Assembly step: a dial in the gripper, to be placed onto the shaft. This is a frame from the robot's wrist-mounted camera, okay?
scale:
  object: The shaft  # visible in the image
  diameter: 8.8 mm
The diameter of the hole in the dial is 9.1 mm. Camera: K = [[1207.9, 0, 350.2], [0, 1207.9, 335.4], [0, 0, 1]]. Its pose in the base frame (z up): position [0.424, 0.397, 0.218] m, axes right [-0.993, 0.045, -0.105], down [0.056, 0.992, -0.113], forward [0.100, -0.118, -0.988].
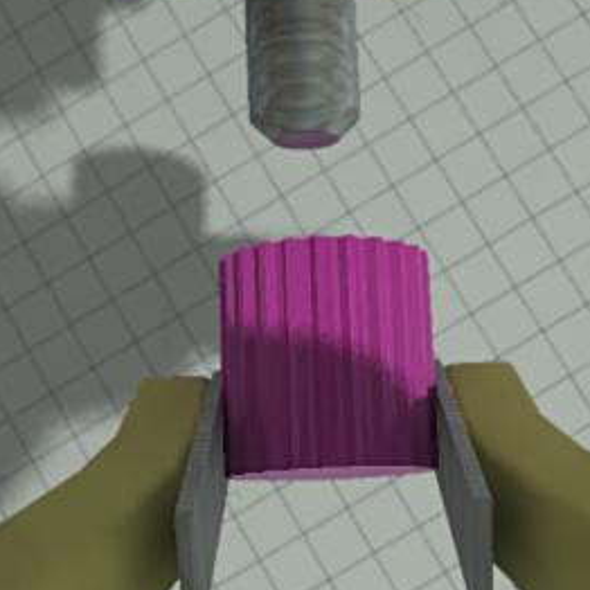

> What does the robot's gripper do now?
Tilt the dial's rear end 3° further from the camera, pivoting on its leading end. Shift the dial 1.1 mm to the left and 28.0 mm nearer to the camera. Then push it straight on.
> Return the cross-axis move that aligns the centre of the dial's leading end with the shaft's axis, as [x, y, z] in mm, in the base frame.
[-2.4, -0.2, 28.0]
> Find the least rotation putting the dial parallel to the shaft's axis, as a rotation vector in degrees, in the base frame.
[-3, 0, 0]
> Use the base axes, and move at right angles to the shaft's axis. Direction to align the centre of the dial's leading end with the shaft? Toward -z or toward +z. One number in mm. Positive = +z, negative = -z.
28.0
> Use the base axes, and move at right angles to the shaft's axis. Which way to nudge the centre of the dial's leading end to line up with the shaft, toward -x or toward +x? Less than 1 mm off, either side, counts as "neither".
-x
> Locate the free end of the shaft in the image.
(306,140)
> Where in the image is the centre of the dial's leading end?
(324,261)
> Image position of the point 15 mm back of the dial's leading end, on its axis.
(329,409)
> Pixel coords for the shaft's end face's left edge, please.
(272,141)
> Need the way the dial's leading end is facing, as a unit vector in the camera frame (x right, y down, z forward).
[-0.04, -0.98, 0.17]
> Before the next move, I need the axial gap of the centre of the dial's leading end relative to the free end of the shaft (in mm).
4.3
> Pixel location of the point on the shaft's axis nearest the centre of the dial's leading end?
(308,194)
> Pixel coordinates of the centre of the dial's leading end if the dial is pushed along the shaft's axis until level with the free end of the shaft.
(322,219)
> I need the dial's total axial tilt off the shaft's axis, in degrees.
3
